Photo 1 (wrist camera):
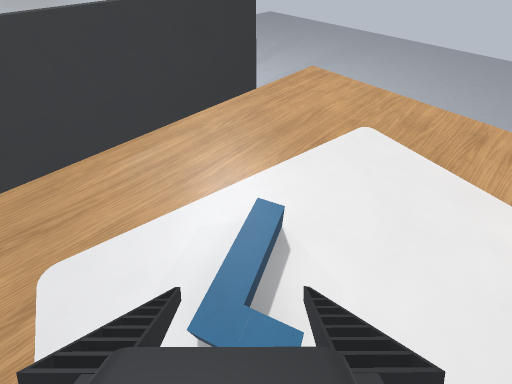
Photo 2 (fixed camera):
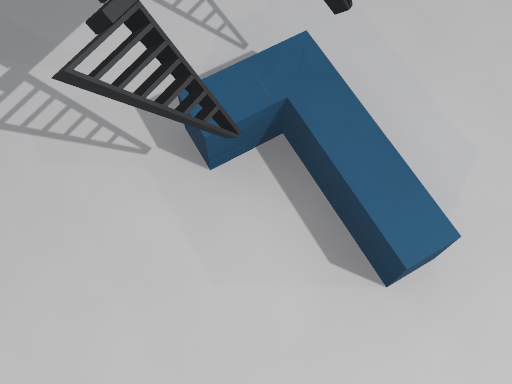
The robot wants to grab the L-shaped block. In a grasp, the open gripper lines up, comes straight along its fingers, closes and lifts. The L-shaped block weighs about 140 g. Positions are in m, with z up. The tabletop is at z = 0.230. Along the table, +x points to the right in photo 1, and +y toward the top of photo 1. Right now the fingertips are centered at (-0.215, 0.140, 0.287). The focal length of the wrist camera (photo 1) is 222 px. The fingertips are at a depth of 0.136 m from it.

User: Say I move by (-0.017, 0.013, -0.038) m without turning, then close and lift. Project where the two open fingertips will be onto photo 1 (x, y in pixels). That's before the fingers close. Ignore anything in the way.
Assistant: (175, 291) and (271, 291)

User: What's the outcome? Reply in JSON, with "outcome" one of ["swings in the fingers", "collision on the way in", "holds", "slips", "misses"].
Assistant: {"outcome": "collision on the way in"}

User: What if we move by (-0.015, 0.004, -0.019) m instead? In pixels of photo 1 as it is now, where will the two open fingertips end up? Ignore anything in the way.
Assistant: (168, 296) and (276, 296)

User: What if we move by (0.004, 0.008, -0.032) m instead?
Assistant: (199, 296) and (300, 296)

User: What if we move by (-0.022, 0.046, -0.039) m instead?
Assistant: (179, 253) and (264, 252)

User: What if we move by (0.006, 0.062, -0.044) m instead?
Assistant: (214, 239) and (293, 238)

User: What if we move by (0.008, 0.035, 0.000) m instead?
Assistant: (203, 242) and (308, 241)

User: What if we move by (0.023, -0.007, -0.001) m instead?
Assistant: (216, 306) and (342, 305)
